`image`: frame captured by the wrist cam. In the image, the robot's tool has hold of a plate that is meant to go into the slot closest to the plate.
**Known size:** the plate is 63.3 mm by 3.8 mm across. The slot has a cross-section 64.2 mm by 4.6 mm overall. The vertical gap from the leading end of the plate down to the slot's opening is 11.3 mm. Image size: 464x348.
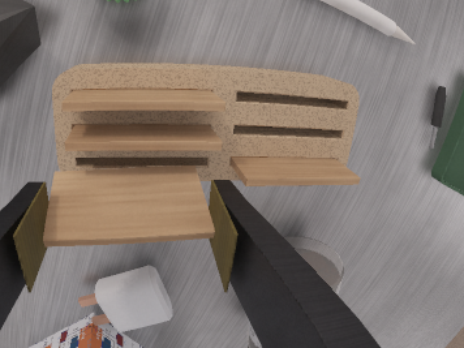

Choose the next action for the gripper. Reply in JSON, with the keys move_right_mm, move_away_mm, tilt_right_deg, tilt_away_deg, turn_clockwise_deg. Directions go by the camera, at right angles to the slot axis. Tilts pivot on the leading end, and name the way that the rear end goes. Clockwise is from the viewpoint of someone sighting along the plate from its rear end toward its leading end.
{"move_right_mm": 8.0, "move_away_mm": 0.2, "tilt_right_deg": -3, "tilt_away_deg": -16, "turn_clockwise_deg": 1}

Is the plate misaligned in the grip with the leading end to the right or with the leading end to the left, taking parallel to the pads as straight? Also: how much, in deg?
4 deg left
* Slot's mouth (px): [142, 161]
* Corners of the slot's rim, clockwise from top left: [75, 158], [208, 157], [207, 166], [76, 167]
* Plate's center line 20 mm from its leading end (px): [126, 202]
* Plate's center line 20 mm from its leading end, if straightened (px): [124, 191]
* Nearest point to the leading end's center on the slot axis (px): [142, 171]
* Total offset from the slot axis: 0.80 cm
